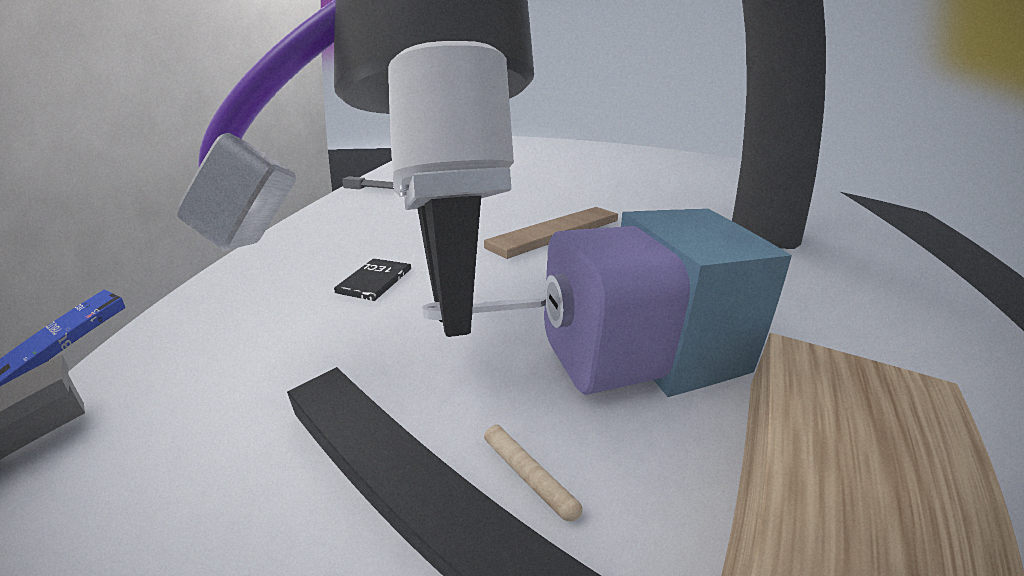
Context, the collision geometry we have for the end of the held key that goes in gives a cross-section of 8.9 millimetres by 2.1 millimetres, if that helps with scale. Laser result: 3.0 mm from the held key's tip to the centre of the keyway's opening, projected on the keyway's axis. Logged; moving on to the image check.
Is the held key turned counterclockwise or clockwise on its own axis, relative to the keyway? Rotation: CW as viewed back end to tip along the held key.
Counterclockwise
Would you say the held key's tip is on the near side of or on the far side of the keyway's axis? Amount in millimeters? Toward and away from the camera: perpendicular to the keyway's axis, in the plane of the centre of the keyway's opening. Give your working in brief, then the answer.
Tip at (544, 301), keyway at (553, 301)
Gap along the axis ≈ 3.0 mm
Pushed straight in, it lands at (552, 300)
Its miss has a component of 1.1 px to the far side
Scale that way ≈ 0.86 px/mm
Offset = 1.1 / 0.86 = 1.3 mm
Final answer: Far side, 1.3 mm
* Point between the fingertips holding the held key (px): (453, 326)
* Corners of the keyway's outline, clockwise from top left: (549, 292), (558, 304), (557, 310), (549, 298)
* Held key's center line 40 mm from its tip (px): (439, 310)
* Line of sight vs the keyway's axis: 71°
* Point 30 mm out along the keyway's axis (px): (475, 311)
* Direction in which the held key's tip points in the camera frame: [0.96, -0.07, 0.25]
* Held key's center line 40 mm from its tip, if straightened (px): (439, 314)
